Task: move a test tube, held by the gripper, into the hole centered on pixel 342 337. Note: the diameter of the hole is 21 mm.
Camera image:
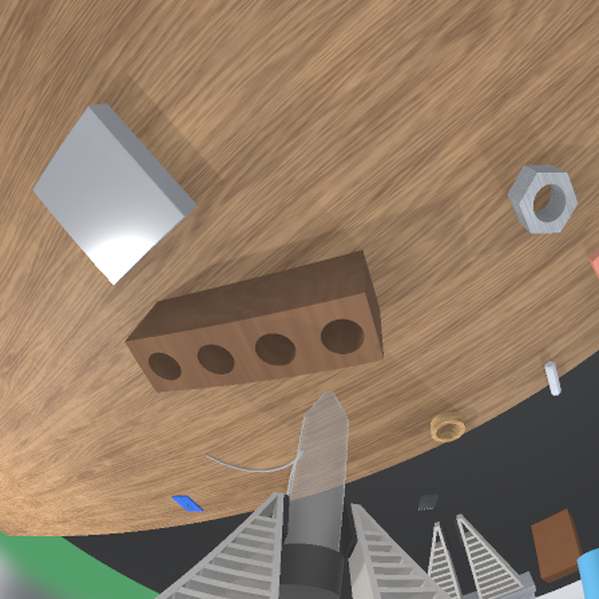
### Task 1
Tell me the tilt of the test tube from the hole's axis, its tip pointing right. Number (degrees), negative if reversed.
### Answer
0
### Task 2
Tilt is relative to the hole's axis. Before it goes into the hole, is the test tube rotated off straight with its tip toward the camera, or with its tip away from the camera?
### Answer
It's rotated with its tip away from the camera.
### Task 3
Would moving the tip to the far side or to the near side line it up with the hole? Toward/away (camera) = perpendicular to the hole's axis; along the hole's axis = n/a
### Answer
near side
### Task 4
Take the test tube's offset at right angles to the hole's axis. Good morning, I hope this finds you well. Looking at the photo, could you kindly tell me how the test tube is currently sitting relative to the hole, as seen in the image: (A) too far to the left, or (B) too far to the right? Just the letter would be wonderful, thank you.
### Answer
A
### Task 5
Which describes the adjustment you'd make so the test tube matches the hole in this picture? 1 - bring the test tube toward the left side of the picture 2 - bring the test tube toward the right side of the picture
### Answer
2
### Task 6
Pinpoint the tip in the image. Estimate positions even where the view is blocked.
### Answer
(328, 394)
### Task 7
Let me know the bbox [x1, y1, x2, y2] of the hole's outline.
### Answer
[320, 319, 364, 354]
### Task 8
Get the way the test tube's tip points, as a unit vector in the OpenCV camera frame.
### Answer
[0.20, -0.36, 0.91]
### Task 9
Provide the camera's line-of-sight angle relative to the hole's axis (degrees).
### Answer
37°
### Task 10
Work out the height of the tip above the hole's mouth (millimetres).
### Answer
21 mm
